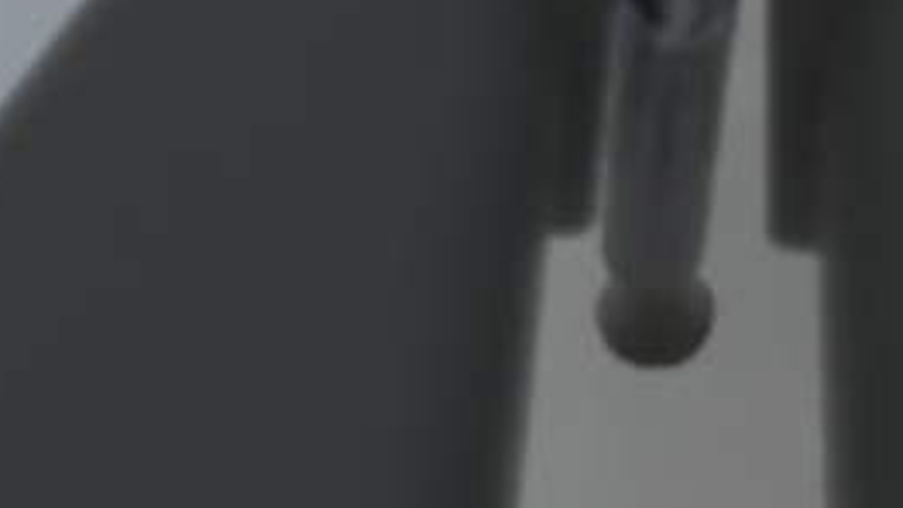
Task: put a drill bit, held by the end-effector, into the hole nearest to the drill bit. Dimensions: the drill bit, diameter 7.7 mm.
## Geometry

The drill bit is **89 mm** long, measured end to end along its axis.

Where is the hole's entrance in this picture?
(655, 310)
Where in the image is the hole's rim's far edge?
(649, 254)
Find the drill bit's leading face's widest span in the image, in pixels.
85
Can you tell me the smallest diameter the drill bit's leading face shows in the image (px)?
79
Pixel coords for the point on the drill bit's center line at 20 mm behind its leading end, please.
(663, 129)
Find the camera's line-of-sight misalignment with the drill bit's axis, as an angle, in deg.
23
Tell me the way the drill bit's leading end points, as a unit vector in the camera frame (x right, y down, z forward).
[-0.07, 0.56, 0.83]
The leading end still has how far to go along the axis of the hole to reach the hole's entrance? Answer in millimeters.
7.7 mm
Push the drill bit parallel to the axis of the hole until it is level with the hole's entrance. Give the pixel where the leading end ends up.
(657, 288)
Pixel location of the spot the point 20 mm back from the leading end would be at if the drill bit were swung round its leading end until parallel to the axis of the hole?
(639, 127)
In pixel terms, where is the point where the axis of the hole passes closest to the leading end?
(651, 269)
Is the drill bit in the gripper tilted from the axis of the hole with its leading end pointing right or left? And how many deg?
5° left
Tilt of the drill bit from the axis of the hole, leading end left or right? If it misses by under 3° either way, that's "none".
Left
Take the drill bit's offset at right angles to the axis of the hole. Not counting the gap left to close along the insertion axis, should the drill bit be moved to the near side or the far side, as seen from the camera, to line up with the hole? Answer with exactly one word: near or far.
near
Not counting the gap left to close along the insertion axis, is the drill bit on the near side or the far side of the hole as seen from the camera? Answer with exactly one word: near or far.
far
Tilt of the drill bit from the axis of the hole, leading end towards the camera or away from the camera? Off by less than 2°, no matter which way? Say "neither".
neither
